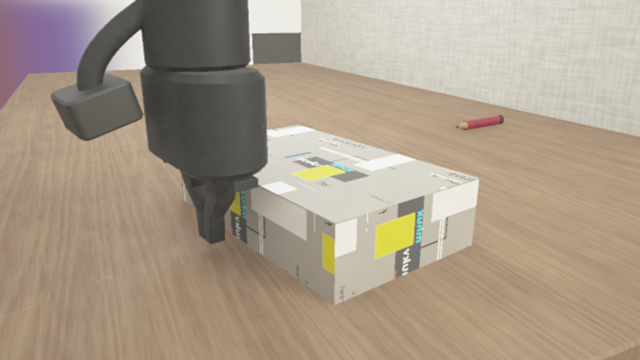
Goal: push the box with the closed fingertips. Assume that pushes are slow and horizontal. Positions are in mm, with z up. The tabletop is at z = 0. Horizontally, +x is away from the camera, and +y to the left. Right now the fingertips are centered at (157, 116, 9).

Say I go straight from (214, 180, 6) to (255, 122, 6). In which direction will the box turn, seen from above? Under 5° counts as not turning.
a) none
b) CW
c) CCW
b
